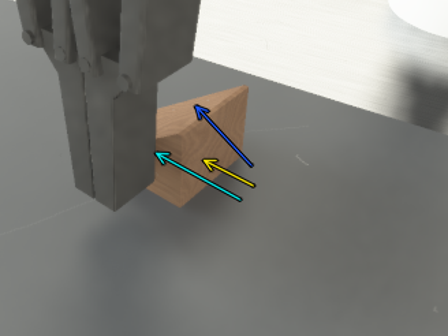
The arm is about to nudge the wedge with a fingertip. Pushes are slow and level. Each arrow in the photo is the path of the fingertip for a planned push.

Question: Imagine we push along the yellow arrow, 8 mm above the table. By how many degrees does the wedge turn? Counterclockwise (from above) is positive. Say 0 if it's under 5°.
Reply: 0
